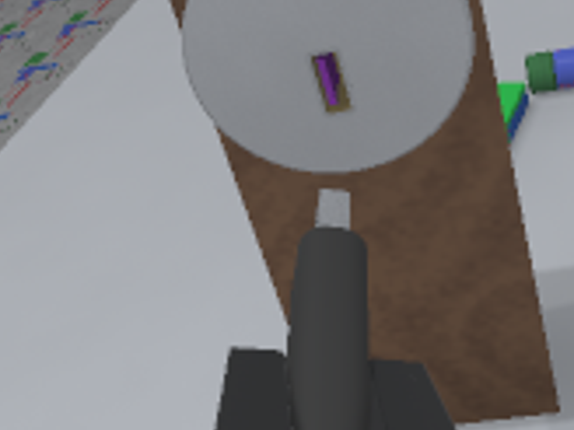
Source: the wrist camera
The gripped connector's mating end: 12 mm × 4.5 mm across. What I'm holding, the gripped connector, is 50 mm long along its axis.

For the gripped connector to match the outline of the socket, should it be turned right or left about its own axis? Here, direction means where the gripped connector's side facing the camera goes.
Left
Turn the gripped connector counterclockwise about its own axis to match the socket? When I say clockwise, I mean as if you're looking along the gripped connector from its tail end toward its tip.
Yes
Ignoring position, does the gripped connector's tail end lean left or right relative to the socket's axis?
Right
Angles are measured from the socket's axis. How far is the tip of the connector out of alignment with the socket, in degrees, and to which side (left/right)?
2 degrees, left
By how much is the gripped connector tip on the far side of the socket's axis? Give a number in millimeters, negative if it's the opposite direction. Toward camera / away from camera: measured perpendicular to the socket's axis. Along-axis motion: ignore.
5.4
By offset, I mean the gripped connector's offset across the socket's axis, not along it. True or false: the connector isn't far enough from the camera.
False
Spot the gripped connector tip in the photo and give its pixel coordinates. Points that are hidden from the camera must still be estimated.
(330, 221)
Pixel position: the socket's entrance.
(331, 83)
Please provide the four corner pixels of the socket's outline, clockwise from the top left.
(310, 56), (336, 51), (352, 109), (327, 114)
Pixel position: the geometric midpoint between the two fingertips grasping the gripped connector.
(322, 392)
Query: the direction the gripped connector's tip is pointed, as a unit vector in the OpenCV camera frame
[0.09, -0.52, 0.85]
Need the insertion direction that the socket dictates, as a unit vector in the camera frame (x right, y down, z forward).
[0.12, -0.53, 0.84]
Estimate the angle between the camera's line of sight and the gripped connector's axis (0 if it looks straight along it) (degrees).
36°
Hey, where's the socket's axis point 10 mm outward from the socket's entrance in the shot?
(328, 110)
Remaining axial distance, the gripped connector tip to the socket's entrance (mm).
35.2 mm
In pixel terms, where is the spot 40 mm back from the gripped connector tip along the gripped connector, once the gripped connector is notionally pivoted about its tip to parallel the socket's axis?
(314, 416)
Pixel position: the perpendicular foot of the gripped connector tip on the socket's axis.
(320, 191)
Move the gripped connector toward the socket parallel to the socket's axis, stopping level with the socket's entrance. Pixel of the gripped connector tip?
(339, 109)
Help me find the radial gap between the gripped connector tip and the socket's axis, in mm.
5.7 mm
